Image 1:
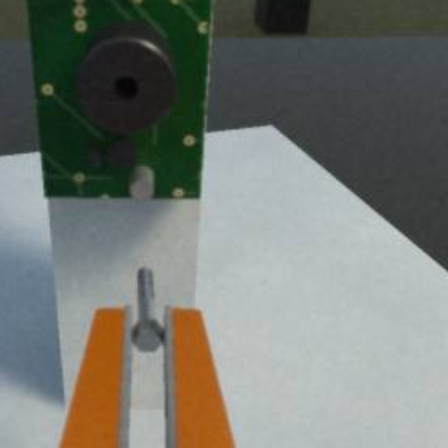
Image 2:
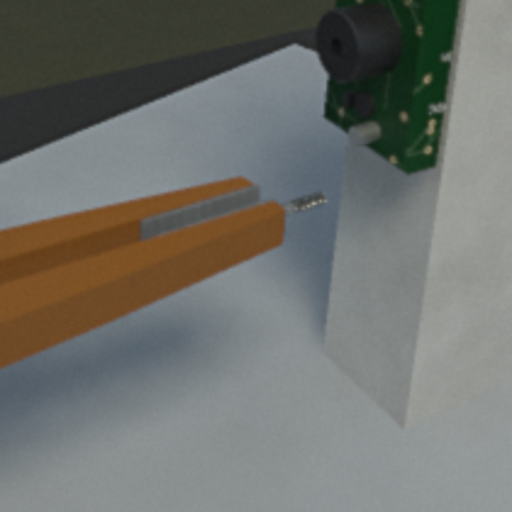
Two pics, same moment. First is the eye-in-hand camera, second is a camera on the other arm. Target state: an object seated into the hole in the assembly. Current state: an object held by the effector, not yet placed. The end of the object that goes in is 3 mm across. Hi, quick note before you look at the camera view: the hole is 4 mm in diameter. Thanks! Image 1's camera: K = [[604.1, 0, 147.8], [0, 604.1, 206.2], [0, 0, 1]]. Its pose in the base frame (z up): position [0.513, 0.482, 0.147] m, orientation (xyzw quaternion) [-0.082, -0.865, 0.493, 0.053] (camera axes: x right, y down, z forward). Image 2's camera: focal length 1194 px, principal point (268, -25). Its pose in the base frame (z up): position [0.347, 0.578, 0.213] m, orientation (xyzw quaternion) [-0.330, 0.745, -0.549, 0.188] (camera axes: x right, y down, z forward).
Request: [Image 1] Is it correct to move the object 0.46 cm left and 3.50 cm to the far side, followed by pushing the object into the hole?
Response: Not yet. That move goes the wrong way. Tilt the object's tail end 2° left, pivoting on its tip. Move the object 0.46 cm left and 3.50 cm to the near side. Then guide it straight in.
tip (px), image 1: (145, 273)
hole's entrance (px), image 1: (126, 88)
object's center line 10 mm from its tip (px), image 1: (146, 308)
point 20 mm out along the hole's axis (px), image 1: (120, 140)
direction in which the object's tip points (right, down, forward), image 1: [-0.03, -0.51, 0.86]
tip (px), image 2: (322, 197)
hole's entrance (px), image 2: (336, 46)
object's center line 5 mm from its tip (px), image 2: (305, 203)
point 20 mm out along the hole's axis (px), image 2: (260, 61)
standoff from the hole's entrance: 0.19 cm
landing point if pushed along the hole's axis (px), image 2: (329, 195)
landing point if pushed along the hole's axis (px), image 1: (145, 267)
